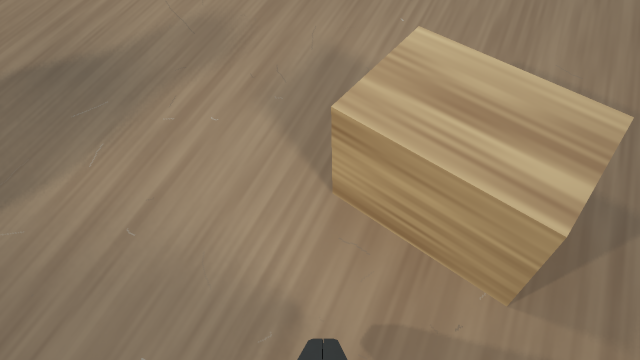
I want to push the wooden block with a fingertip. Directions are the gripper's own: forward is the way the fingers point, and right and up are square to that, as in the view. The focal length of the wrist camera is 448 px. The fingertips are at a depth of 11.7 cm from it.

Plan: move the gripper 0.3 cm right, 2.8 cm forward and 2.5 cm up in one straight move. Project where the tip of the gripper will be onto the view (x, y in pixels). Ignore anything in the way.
(331, 220)

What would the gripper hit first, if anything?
Nothing

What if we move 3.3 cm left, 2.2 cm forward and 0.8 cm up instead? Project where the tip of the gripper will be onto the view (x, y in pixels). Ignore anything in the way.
(216, 279)

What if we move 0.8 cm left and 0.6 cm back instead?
(290, 359)
